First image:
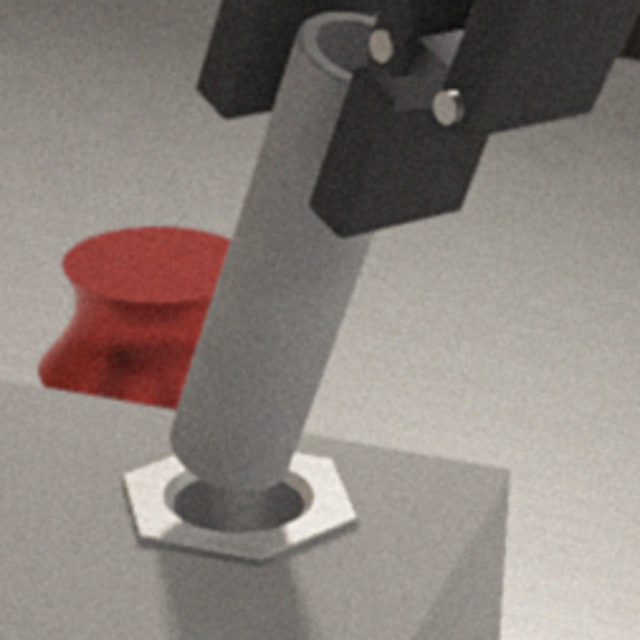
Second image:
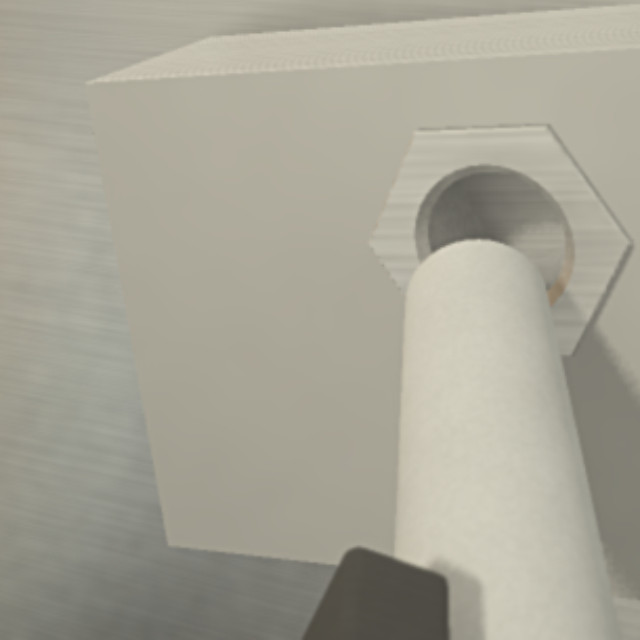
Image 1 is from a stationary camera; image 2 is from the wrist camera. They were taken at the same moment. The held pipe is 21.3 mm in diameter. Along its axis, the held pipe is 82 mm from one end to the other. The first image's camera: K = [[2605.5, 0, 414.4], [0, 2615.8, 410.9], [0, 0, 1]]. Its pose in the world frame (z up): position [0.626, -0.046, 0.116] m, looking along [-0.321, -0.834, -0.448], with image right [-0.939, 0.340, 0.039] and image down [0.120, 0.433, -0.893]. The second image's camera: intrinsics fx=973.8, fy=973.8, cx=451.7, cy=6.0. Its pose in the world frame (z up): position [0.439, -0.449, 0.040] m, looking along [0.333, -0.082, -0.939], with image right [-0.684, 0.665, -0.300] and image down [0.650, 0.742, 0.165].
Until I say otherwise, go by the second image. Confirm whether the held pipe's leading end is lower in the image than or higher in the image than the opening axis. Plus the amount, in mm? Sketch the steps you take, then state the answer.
Tip at [476, 304], opening at [492, 244]
Gap along the axis ≈ 11.4 mm
Pushed straight in, it lands at [496, 271]
Its miss has a component of 26.8 px toward the bottom of the picture
Scale that way ≈ 5.88 px/mm
Offset = 26.8 / 5.88 = 4.6 mm
Final answer: Lower, 4.6 mm

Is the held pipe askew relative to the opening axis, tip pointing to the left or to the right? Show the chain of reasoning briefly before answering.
Tip at [476, 304]
50 mm back along its center line: [500, 582]
If it were straight, that would be at [339, 528]
The difference has a component of 155.3 px to the right
At about 9.67 px/mm, that's 155.3 / 9.67 = 16.1 mm
Its back end leans asin(16.1 / 50) = 19° that way, so its tip points to the left
Final answer: Left

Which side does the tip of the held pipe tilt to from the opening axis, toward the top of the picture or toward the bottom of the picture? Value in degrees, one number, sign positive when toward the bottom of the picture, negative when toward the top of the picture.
-5

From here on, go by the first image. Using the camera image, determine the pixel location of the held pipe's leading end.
[230, 448]

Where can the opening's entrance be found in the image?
[238, 495]

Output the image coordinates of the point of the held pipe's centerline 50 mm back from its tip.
[308, 218]

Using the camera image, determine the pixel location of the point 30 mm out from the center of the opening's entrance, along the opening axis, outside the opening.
[240, 338]

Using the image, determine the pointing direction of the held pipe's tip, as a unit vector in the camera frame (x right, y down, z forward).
[-0.29, 0.74, 0.61]

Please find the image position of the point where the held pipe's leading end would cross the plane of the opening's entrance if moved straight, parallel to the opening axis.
[229, 507]

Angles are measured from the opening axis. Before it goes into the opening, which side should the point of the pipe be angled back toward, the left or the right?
It should be angled back toward the right.

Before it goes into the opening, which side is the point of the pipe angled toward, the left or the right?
It's angled toward the left.

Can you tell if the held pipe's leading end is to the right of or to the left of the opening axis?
Left

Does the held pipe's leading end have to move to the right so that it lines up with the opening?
Yes
